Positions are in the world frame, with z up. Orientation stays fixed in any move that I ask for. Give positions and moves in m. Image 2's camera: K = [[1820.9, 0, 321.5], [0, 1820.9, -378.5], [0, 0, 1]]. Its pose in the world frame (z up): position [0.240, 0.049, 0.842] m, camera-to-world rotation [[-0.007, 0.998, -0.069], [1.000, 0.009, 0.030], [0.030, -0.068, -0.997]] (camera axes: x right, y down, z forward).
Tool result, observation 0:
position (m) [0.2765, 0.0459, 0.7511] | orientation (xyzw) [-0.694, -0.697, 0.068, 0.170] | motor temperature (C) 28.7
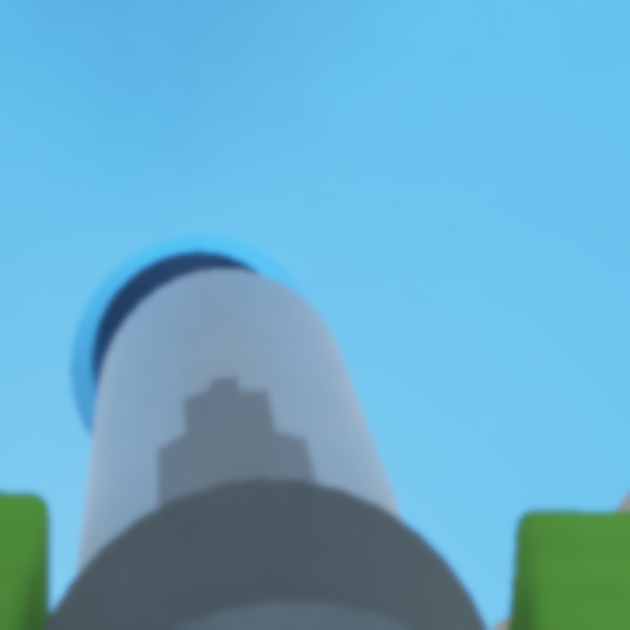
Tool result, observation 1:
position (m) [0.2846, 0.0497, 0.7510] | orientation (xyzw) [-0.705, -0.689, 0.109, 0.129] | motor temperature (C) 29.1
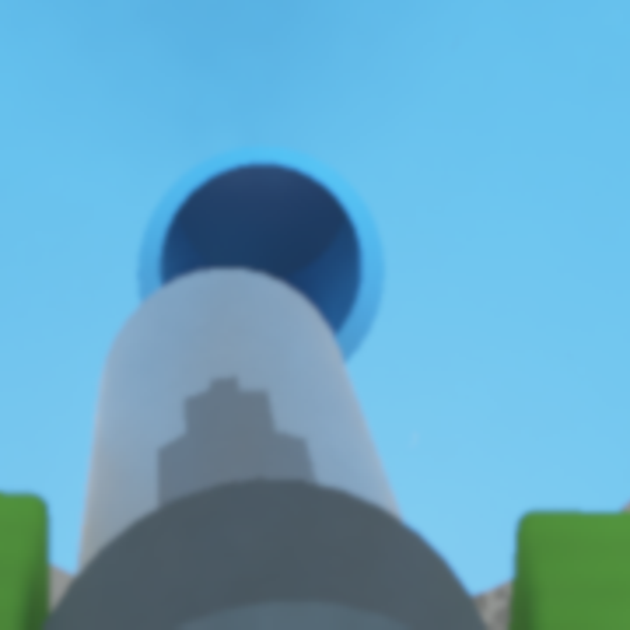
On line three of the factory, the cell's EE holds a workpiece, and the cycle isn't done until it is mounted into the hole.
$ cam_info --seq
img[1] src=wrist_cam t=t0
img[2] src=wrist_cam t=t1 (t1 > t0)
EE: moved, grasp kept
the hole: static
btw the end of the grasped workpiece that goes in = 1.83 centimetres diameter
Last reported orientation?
[-0.705, -0.689, 0.109, 0.129]
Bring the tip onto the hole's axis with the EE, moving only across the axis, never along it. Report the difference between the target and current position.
[0.0006, 0.0027, 0.0000]
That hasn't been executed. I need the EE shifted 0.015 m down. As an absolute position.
[0.2846, 0.0497, 0.7360]
